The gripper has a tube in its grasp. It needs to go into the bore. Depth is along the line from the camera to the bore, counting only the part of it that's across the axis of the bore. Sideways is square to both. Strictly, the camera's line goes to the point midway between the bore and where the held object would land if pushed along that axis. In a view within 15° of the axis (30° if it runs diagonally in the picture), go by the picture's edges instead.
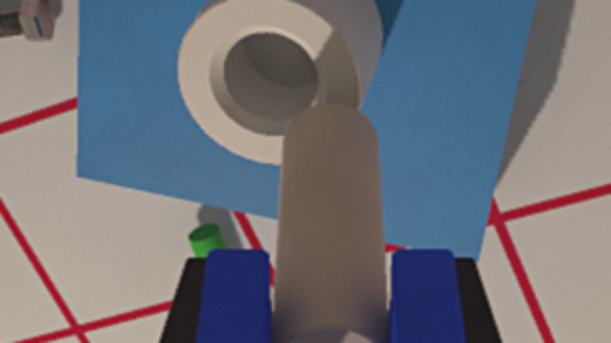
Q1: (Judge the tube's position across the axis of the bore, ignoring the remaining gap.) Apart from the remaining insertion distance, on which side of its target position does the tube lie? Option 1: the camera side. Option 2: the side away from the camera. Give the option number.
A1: 2
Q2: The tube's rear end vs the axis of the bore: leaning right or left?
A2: right
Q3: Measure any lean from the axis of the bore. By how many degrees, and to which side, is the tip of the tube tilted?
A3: 11° to the left
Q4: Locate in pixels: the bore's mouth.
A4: (268, 82)
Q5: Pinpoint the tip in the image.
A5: (330, 146)
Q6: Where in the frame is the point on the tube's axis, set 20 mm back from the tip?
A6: (330, 214)
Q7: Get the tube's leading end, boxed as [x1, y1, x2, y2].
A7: [282, 103, 378, 187]
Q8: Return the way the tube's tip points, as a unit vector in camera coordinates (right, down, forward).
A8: [0.00, -0.57, 0.82]
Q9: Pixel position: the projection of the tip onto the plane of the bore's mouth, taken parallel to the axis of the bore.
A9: (336, 131)
